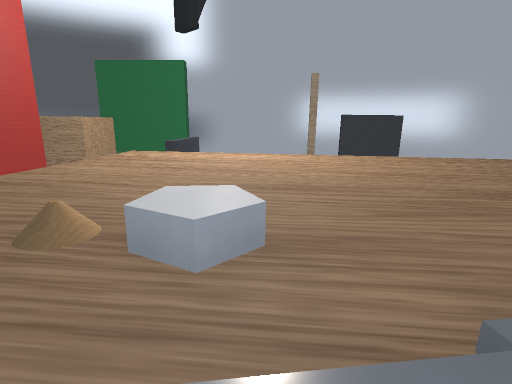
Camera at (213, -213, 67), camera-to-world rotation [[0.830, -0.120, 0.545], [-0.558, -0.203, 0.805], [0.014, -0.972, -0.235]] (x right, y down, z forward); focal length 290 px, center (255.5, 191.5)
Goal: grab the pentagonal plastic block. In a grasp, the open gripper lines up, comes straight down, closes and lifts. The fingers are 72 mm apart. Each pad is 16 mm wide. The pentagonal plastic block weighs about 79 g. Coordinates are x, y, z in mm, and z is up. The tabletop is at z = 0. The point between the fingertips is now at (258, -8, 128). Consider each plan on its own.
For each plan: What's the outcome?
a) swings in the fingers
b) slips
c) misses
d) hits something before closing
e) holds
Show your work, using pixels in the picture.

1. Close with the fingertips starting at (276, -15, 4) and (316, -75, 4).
Open fingertips: (174, 210) and (268, 225)
Their height above the table: 4 mm
Way in: clear.
The fingers overlap it by 22 mm from their tips.
They meet a corner or a slope.
That's too steep for friction to hold.
Answer: b

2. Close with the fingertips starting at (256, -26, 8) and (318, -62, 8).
Open fingertips: (147, 213) and (258, 212)
Their height above the table: 8 mm
Way in: clear.
The fingers overlap it by 17 mm from their tips.
Width at the pads: 53 mm
Once gripped, the pads press on it about 20° from head-on.
Weight: about 79 g
Center of mass: (199, 219), 27 mm horizontally from the middle of where it's gripped
The pads can hold that.
Answer: e

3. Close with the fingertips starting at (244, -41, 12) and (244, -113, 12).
Open fingertips: (133, 218) and (174, 270)
Their height above the table: 12 mm
Way in: clear.
The fingers overlap it by 14 mm from their tips.
They meet a corner or a slope.
That's too steep for friction to hold.
Answer: b
